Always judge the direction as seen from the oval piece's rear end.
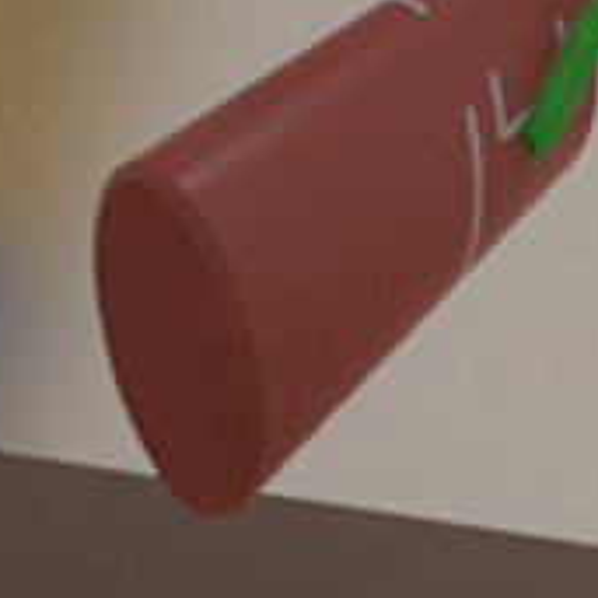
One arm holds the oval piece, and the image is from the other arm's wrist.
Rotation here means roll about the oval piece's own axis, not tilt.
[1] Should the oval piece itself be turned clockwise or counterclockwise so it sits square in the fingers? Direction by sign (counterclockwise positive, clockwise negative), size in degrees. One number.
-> +4
